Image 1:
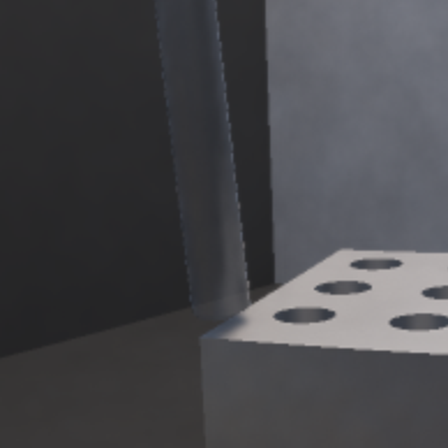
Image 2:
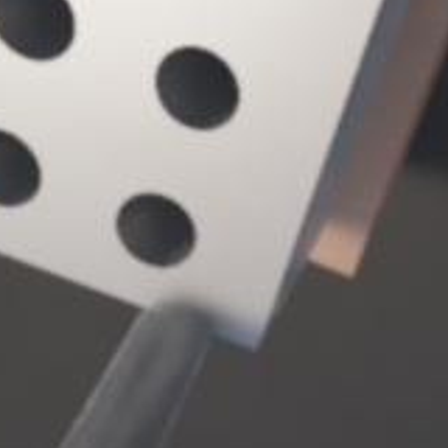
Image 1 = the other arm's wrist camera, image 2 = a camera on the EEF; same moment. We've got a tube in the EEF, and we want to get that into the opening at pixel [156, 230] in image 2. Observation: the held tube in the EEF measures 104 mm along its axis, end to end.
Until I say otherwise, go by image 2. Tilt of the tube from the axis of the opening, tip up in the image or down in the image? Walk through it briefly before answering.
Tip at x=175, y=329
30 mm back along its center line: x=126, y=424
If it were straight, that would be at x=114, y=411
The difference has a component of 13.6 px down in the image
At about 5.98 px/mm, that's 13.6 / 5.98 = 2.3 mm
Its tail end leans asin(2.3 / 30) = 4° that way, so its tip points up in the image
Final answer: Up
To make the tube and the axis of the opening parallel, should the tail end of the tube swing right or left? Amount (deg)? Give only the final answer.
Left, 2°
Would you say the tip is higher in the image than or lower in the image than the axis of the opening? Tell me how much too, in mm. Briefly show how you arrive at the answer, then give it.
Tip at x=175, y=329, opening at x=156, y=230
Gap along the axis ≈ 1.6 mm
Pushed straight in, it lands at x=177, y=326
Its miss has a component of 97.2 px down in the image
Scale that way ≈ 5.57 px/mm
Offset = 97.2 / 5.57 = 17.5 mm
Final answer: Lower, 17.5 mm
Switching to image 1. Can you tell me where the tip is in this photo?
x=222, y=312
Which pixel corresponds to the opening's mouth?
x=304, y=315
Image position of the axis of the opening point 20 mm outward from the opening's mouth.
x=301, y=222
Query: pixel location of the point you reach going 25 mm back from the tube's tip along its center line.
x=207, y=197
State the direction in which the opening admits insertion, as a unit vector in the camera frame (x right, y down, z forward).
[0.04, 1.00, 0.07]
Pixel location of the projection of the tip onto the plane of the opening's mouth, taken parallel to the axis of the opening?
x=222, y=319
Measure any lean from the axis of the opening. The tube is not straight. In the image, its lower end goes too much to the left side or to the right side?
right
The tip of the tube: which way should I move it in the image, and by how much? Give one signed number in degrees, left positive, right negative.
4°
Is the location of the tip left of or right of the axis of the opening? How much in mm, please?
Left, 17.4 mm
